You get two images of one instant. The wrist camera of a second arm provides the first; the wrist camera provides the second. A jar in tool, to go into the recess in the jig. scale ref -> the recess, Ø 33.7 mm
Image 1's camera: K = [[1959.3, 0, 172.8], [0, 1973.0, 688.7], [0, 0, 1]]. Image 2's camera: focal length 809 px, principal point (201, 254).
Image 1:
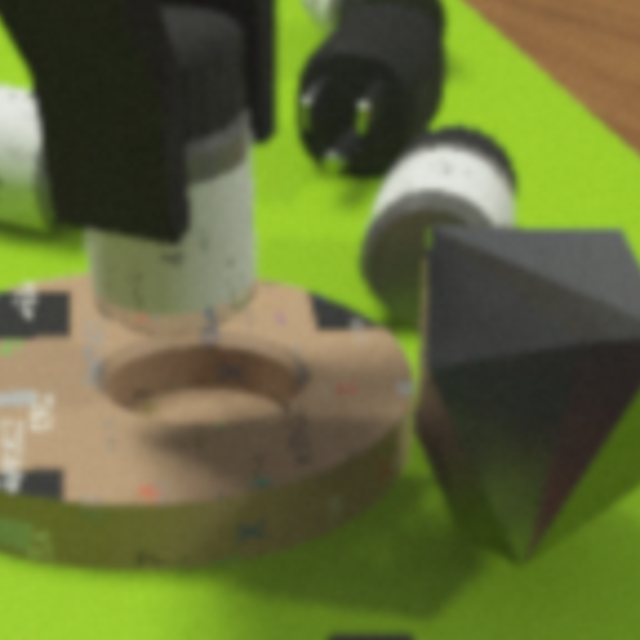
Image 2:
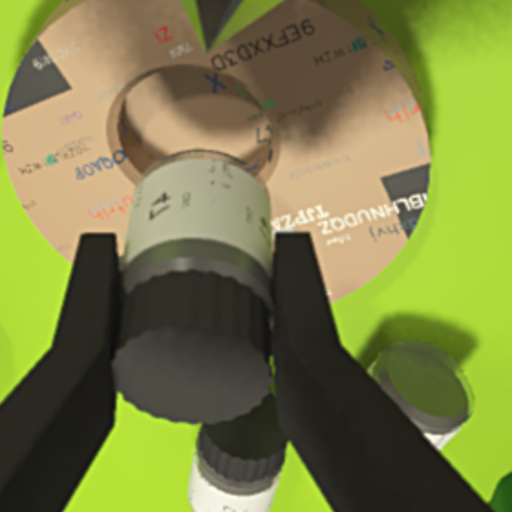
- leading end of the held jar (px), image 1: (175, 301)
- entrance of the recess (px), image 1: (202, 374)
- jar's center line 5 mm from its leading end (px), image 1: (173, 274)
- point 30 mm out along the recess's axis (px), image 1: (201, 208)
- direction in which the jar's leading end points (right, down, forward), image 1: [0.06, 0.77, 0.63]
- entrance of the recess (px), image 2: (192, 142)
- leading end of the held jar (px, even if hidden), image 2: (202, 198)
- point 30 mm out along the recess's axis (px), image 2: (168, 236)
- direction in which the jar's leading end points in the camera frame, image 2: [0.04, -0.69, 0.72]
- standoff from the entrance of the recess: 14.7 mm
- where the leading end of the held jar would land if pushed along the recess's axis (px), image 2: (211, 155)
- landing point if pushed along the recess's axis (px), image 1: (176, 381)

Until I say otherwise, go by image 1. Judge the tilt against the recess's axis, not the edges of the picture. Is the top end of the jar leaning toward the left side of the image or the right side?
Left side

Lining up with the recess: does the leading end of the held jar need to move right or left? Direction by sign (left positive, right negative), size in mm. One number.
-4.6

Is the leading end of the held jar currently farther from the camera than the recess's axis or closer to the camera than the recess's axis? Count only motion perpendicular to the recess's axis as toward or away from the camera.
closer

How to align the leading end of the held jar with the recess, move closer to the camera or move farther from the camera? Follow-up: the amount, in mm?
2.4 mm farther

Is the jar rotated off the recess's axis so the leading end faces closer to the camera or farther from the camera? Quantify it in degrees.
5.0° farther

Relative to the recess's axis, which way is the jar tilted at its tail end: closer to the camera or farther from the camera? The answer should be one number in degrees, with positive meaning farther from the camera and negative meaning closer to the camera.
-5.0

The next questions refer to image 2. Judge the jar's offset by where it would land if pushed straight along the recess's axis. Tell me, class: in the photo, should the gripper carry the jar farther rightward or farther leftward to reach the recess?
It should carry it farther leftward.

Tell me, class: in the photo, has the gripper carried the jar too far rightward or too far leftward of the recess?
It has carried it too far rightward.
